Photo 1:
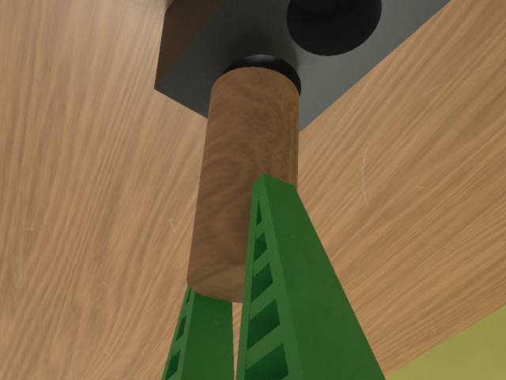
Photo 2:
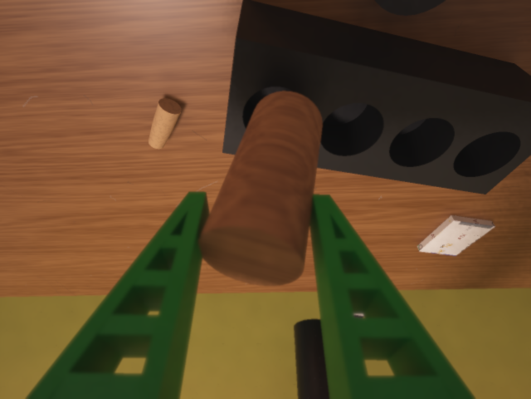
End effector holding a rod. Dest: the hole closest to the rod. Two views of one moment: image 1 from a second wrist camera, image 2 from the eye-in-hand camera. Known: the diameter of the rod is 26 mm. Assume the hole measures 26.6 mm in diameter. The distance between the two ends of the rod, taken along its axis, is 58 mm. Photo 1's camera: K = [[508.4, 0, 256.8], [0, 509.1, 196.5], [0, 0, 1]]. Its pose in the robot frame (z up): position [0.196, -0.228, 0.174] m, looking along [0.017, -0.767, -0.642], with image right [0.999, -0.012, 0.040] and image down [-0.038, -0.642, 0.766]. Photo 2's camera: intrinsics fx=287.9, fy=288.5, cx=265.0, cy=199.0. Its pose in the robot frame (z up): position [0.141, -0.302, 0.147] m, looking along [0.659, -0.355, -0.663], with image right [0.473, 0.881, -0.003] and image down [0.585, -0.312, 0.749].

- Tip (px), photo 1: (255, 98)
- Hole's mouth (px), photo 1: (259, 90)
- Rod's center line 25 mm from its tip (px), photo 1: (249, 170)
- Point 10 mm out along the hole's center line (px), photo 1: (260, 111)
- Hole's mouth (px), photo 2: (275, 118)
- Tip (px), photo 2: (286, 124)
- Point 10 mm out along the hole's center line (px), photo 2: (275, 132)
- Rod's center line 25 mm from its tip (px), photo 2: (274, 169)
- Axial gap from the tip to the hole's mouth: 10.6 mm
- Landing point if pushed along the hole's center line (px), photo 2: (285, 109)
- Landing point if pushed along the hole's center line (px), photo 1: (253, 76)

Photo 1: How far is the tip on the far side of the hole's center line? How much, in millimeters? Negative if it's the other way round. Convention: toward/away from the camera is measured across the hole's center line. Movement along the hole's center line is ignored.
-5.5

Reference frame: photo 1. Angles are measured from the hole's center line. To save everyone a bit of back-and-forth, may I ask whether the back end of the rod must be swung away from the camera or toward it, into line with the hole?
Toward

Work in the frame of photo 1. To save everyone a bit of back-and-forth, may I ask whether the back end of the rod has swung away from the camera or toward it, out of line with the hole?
Away

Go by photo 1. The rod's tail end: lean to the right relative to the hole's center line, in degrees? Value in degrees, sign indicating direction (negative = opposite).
-6

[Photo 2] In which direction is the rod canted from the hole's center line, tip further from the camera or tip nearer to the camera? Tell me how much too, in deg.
1° further

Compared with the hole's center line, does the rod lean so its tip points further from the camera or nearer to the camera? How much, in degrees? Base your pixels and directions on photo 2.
1° further
